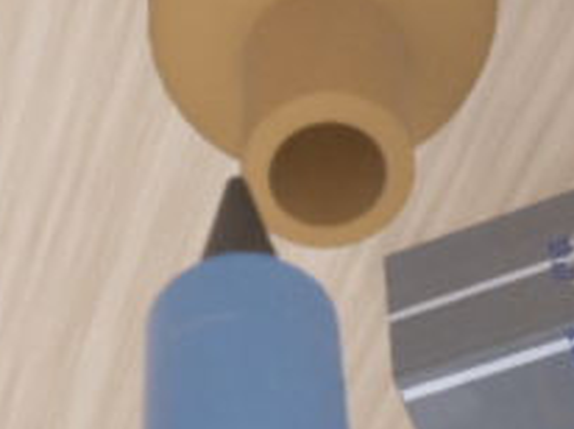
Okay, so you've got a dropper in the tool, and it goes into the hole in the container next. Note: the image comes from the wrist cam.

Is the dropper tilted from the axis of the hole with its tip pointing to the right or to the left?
Left

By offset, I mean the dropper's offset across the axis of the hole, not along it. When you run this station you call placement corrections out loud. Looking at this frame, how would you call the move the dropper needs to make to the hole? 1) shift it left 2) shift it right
2

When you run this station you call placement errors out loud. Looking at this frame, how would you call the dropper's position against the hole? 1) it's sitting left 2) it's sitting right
1

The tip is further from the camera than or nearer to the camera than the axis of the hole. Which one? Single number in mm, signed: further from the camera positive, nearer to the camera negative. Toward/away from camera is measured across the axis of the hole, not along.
-3.6

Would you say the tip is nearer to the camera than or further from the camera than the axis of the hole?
Nearer

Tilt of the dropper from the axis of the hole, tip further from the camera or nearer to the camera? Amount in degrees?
1° nearer

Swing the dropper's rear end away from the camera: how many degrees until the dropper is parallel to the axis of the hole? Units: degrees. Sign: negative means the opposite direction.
-1
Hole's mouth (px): (327, 175)
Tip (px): (236, 185)
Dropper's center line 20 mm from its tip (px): (241, 328)
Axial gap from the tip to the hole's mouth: 7.3 mm
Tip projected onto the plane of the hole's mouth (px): (237, 140)
